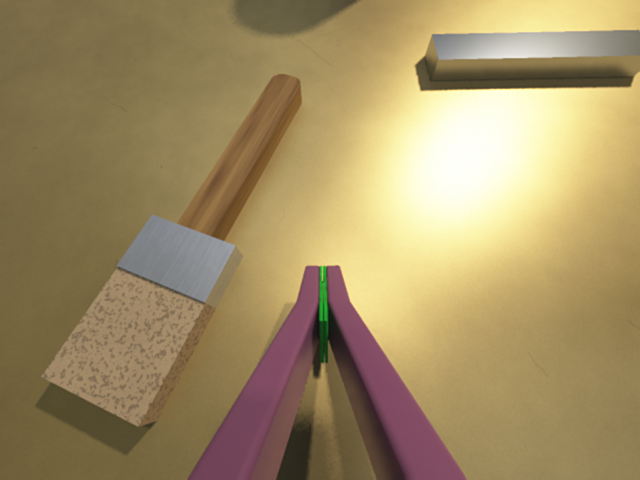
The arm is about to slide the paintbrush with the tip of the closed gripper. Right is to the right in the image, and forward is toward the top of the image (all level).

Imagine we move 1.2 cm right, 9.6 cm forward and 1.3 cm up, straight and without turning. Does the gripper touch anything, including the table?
No.

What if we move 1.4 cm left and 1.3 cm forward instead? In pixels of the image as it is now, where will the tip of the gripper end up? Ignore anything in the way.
[289, 255]
